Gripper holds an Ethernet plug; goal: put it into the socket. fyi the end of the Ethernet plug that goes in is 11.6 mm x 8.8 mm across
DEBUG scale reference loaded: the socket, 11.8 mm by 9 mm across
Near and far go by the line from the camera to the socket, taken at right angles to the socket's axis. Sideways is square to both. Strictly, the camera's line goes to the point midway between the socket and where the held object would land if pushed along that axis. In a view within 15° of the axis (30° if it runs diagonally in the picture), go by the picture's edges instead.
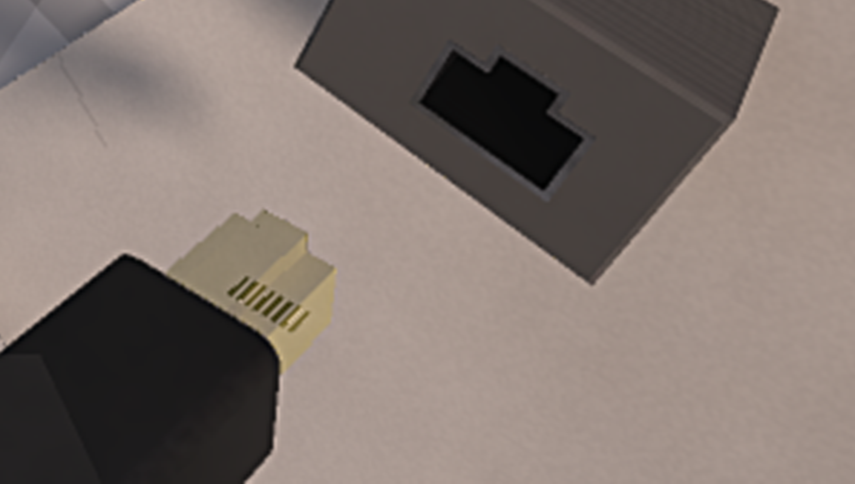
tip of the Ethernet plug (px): (283, 265)
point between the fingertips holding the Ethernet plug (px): (12, 457)
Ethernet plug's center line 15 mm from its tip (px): (195, 348)
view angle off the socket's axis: 36°
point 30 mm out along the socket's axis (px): (344, 339)
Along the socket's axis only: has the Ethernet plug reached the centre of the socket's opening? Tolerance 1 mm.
yes
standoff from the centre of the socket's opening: 0.07 cm
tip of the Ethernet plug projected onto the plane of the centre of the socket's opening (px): (286, 261)
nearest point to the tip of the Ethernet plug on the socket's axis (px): (495, 123)
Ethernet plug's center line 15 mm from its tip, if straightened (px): (205, 359)
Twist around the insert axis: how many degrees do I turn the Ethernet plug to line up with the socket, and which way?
20°, clockwise
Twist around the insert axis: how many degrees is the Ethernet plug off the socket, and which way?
20°, counterclockwise
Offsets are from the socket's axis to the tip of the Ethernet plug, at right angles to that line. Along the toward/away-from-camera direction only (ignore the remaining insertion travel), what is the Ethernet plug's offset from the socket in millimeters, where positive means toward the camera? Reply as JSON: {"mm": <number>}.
{"mm": -29.9}
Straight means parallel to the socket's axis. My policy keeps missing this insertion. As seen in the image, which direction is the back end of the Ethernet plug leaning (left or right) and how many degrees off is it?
Left, 5 degrees
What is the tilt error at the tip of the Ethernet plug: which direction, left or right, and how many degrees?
Right, 5°
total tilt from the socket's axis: 5°
